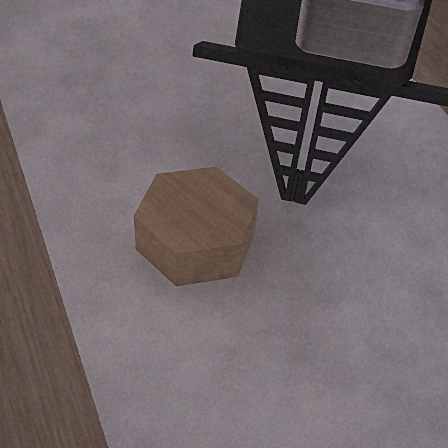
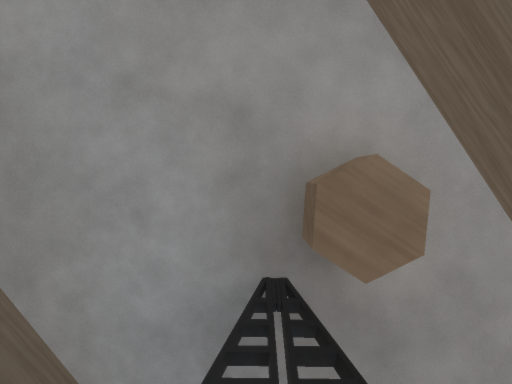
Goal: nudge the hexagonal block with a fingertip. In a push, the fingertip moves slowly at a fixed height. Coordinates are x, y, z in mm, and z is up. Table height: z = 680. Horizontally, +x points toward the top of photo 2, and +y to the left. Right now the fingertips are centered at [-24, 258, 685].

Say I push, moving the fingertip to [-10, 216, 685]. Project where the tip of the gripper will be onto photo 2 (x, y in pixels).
[350, 257]

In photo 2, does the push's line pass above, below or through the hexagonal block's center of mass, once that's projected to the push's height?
Below it

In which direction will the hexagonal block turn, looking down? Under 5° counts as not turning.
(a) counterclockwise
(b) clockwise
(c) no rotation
a
